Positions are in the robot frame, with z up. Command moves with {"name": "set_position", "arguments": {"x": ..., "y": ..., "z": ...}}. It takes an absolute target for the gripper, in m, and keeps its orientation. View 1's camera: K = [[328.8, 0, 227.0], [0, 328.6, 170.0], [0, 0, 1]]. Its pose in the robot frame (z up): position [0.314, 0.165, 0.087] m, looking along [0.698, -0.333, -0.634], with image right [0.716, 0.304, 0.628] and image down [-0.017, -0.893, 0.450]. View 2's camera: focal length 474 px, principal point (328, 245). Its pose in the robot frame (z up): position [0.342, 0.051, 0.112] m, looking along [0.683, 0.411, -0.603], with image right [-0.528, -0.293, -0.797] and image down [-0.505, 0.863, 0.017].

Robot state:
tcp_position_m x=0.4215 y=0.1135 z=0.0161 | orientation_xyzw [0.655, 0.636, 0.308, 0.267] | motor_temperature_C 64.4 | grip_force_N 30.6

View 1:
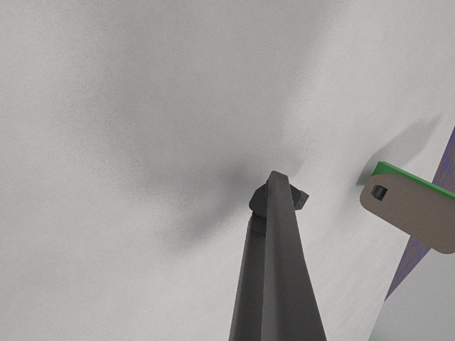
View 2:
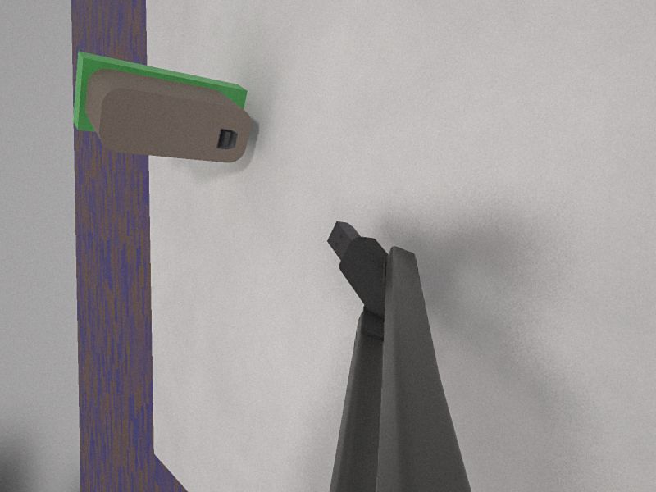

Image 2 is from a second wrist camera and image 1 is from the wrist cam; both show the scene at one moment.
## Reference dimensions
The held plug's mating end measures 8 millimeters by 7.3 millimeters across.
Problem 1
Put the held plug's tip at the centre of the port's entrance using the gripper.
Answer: {"name": "set_position", "arguments": {"x": 0.5069, "y": 0.1136, "z": 0.0210}}
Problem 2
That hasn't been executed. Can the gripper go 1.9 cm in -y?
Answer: {"name": "set_position", "arguments": {"x": 0.4215, "y": 0.0945, "z": 0.0161}}
